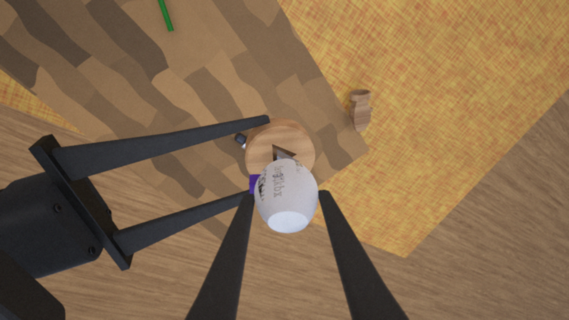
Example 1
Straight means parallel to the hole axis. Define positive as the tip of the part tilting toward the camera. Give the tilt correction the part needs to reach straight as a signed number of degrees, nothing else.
10
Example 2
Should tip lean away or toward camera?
toward
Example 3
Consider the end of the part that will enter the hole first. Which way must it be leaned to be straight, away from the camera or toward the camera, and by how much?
Toward the camera, 10°
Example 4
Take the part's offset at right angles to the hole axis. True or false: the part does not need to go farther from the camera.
True
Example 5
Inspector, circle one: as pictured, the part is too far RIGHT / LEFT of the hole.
Right
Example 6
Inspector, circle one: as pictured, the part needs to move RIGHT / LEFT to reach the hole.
Left
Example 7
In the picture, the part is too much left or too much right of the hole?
Too much right
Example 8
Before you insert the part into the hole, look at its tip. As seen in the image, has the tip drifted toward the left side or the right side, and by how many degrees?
The right side, 4 degrees
